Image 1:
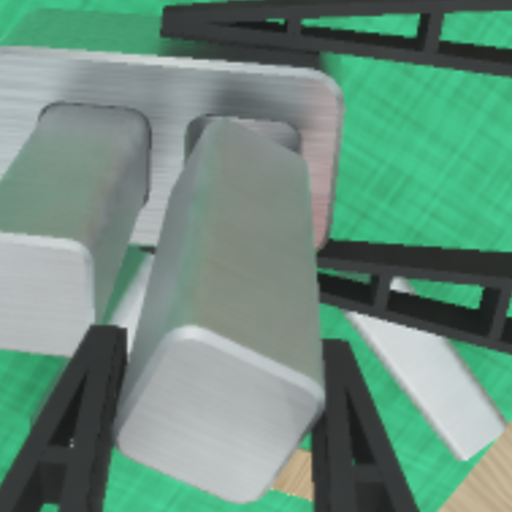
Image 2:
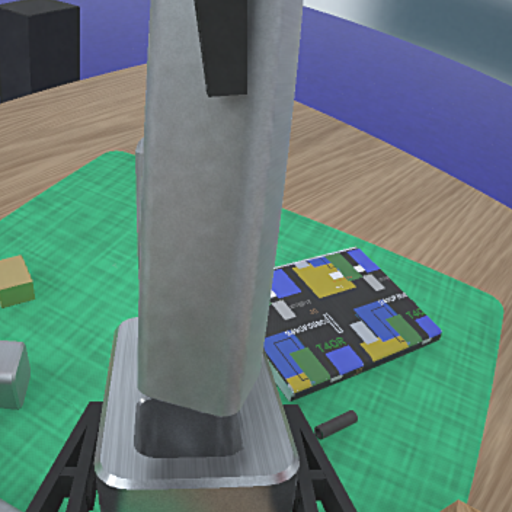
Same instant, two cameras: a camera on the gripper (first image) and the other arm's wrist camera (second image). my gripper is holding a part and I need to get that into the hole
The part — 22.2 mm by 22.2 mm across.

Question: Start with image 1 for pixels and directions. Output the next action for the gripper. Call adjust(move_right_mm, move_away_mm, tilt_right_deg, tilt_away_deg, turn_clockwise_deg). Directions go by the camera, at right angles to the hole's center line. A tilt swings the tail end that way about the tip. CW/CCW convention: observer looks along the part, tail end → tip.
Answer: adjust(0.0, 2.5, -2, 3, -24)
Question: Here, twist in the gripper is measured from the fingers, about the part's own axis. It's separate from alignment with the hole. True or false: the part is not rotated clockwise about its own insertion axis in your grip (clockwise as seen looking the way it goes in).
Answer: False
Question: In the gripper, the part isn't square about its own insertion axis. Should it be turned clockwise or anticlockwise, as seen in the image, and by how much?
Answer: anticlockwise, 24.2°
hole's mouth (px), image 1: (241, 171)
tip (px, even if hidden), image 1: (239, 183)
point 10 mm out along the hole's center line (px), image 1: (237, 192)
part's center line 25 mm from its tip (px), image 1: (234, 236)
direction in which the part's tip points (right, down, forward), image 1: [0.03, -0.33, 0.94]
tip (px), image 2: (200, 381)
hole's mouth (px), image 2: (188, 423)
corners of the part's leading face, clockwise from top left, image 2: (175, 349), (257, 370), (230, 420), (137, 393)
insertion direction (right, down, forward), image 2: [-0.01, 0.91, 0.42]
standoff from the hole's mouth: 11.0 mm
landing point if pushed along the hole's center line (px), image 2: (199, 423)
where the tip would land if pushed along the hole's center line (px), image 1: (242, 160)
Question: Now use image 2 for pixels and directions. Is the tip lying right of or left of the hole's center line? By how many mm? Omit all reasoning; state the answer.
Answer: 2.5 mm right
